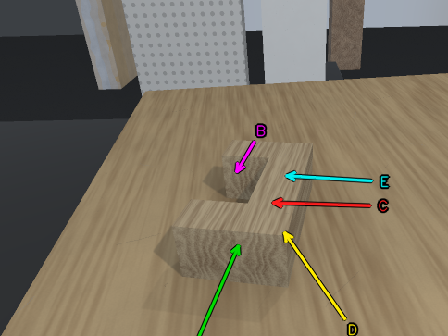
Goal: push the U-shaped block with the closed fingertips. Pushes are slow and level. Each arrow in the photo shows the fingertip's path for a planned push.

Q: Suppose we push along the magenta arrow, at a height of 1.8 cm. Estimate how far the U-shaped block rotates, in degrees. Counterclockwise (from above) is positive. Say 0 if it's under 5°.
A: 14
